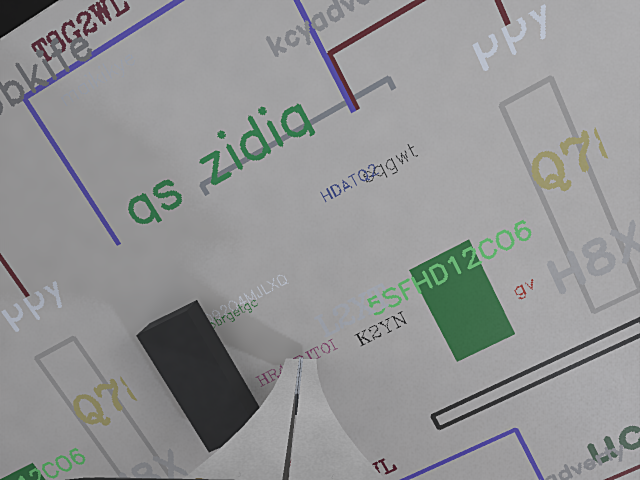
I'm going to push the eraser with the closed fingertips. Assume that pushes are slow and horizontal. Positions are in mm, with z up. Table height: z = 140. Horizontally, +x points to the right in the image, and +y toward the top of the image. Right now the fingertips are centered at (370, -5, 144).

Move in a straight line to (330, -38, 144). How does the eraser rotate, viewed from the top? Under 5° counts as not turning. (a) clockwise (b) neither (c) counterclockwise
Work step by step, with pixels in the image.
The push goes from (301, 367) to (210, 435).
In the image, it goes mostly left.
The center of mass is at (202, 376).
The push's line passes below the center of mass.
Pushing left, below the center of mass, turns it clockwise.
Answer: a

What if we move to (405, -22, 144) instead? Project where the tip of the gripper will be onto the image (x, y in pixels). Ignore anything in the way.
(381, 405)

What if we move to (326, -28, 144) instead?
(200, 416)
